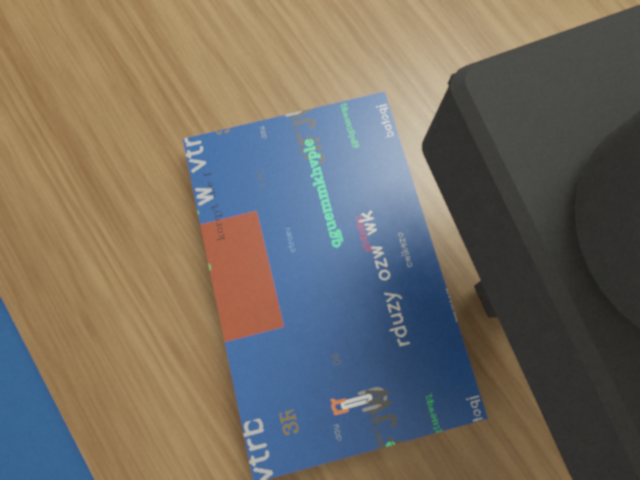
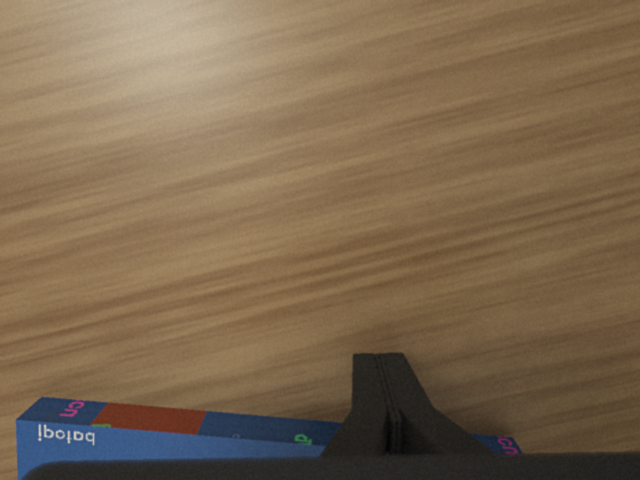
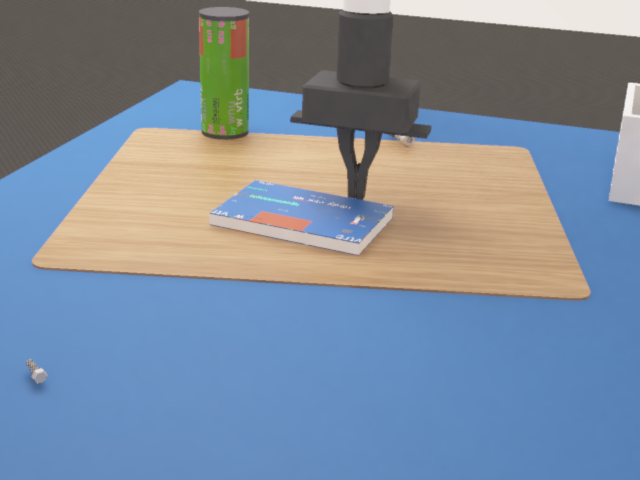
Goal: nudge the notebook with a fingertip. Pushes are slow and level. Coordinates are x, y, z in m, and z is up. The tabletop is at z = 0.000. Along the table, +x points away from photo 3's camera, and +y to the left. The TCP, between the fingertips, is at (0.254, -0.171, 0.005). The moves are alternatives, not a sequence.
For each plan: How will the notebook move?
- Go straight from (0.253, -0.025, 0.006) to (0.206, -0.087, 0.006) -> It slides, and turns counterclockwise by about 10° (seen from above).
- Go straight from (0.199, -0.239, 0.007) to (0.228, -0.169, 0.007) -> It slides, and turns counterclockwise by about 15° (seen from above).
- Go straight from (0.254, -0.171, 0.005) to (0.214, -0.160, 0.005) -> It slides, and turns clockwise by about 15° (seen from above).
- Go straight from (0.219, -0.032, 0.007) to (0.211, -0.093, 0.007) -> It slides along with almost no turn.
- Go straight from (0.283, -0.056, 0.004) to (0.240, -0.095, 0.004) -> It slides along with almost no turn.
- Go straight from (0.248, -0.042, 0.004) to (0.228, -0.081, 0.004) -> It slides along with almost no turn.
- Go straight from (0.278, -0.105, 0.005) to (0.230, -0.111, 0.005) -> It slides, and turns counterclockwise by about 10° (seen from above).
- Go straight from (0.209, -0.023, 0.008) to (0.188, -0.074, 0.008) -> It slides, and turns counterclockwise by about 15° (seen from above).
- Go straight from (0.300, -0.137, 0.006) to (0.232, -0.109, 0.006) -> It slides, and turns counterclockwise by about 15° (seen from above).
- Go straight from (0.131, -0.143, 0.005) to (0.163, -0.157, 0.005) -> It slides, and turns counterclockwise by about 10° (seen from above).
